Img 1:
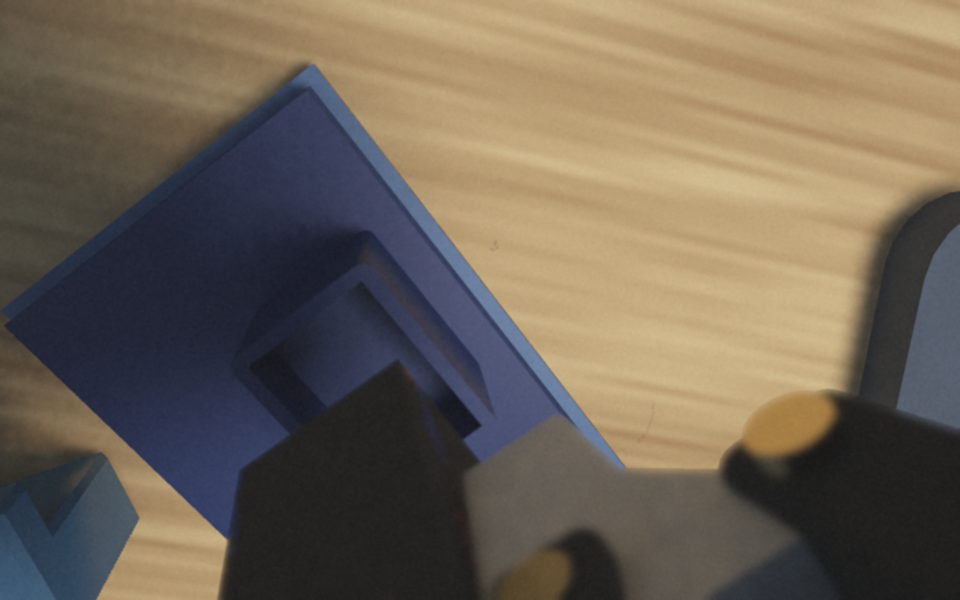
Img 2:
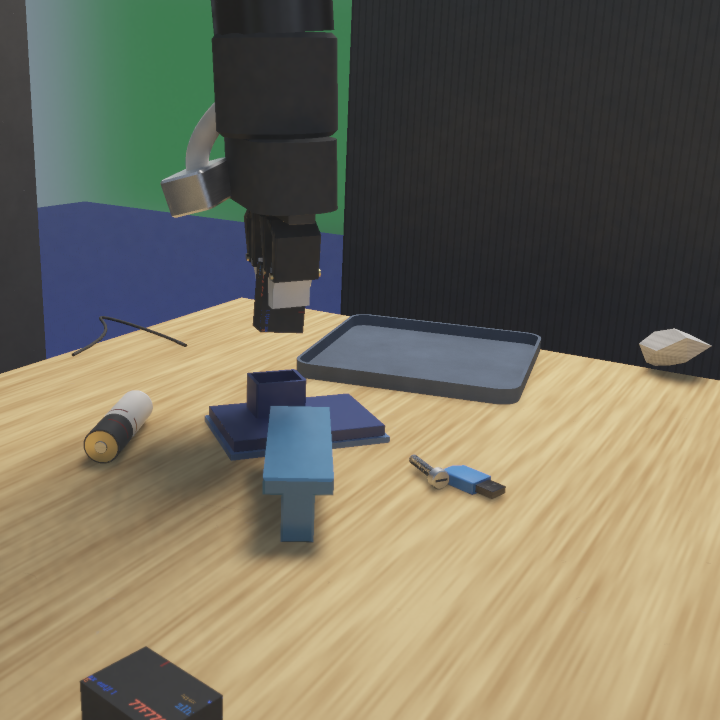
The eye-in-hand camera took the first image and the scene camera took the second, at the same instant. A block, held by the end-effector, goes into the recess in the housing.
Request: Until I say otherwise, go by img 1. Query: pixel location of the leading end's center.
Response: (398, 503)
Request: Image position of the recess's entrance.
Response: (368, 397)
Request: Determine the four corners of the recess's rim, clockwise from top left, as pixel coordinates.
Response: (247, 367), (361, 281), (482, 425), (374, 503)
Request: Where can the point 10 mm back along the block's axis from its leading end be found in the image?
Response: (408, 563)
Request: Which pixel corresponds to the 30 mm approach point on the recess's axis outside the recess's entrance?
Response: (363, 514)
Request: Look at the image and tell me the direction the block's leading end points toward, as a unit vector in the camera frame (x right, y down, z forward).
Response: [-0.19, -0.32, 0.93]
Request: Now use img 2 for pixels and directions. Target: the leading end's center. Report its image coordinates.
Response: (277, 329)
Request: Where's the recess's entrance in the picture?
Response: (276, 376)
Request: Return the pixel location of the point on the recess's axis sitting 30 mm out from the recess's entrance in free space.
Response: (277, 331)
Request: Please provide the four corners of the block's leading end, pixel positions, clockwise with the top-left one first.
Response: (252, 325), (294, 326), (303, 333), (260, 332)
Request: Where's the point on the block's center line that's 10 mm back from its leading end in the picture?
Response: (278, 314)
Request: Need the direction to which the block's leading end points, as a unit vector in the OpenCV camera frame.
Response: [-0.10, 0.97, 0.22]
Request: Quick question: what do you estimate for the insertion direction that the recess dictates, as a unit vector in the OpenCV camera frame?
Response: [-0.04, 0.96, 0.29]
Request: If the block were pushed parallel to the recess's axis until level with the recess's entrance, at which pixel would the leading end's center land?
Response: (276, 374)
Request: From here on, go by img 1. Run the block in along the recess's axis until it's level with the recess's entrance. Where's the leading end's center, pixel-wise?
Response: (394, 389)
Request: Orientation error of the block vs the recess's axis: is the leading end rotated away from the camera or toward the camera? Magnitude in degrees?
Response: toward, 2°
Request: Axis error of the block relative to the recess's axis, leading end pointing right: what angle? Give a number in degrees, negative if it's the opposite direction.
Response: -5
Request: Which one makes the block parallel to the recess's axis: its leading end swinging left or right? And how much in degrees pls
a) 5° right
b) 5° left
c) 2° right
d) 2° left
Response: a
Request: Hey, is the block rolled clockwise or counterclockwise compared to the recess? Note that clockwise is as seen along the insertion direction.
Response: clockwise
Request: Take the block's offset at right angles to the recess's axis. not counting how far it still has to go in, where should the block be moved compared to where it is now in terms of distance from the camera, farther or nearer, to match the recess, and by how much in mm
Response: farther, 1 mm
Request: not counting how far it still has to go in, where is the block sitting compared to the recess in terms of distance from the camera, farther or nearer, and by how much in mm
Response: nearer, 1 mm
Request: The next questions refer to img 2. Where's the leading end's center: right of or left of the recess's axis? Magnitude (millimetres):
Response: 0 mm
